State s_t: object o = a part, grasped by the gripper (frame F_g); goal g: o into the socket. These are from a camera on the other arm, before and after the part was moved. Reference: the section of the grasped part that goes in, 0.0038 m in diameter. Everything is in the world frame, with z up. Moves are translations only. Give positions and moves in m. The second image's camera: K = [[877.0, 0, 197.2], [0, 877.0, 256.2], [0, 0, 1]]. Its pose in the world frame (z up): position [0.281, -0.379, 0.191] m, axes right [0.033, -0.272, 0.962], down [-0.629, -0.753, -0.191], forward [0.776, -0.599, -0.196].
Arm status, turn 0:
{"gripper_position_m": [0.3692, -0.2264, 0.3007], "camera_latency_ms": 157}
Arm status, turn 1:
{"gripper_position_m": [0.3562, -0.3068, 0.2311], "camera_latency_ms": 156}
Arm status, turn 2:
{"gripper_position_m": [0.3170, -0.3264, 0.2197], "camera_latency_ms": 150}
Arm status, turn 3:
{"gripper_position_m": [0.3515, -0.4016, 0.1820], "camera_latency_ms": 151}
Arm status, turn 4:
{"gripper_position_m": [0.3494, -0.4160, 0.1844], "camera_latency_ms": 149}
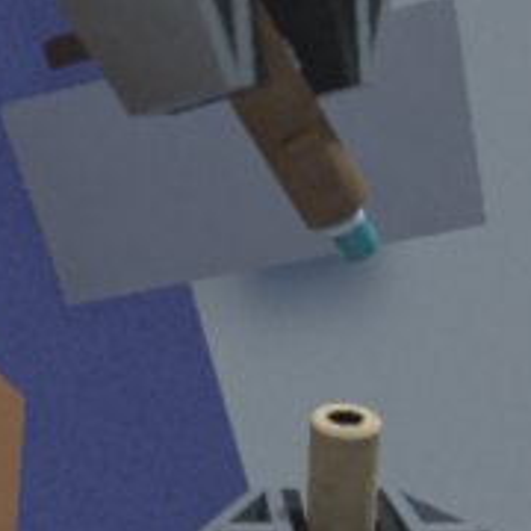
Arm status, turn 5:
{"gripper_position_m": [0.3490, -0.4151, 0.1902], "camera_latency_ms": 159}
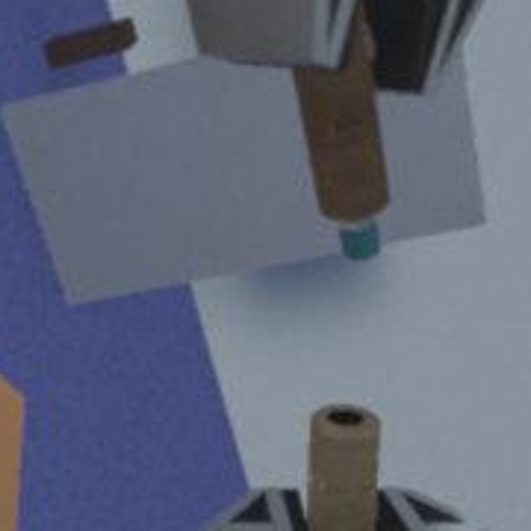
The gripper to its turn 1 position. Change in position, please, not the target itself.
[0.0072, 0.1083, 0.0409]
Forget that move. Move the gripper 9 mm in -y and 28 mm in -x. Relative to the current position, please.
[-0.0280, -0.0090, 0.0000]
